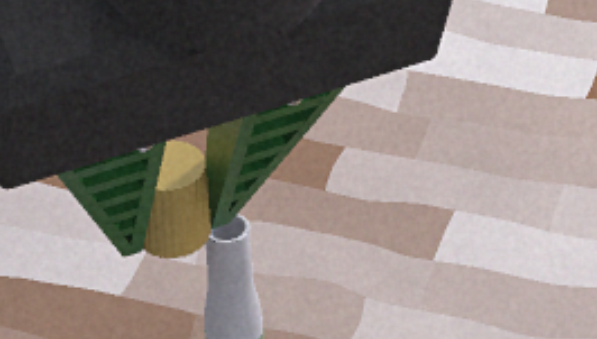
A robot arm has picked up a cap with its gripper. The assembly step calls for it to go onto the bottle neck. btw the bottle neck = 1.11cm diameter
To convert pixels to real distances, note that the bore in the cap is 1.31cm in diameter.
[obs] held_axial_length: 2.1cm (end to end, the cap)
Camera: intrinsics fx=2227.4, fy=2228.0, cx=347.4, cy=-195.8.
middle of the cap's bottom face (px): (173, 232)
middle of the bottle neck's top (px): (227, 227)
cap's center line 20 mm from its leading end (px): (168, 168)
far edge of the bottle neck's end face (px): (225, 211)
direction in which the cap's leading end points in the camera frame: [0.02, 0.85, 0.53]
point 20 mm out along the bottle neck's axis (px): (222, 164)
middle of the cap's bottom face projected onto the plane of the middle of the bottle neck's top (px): (175, 252)
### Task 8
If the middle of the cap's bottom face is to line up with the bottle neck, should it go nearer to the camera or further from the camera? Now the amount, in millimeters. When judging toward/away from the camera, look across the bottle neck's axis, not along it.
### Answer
further, 7.2 mm
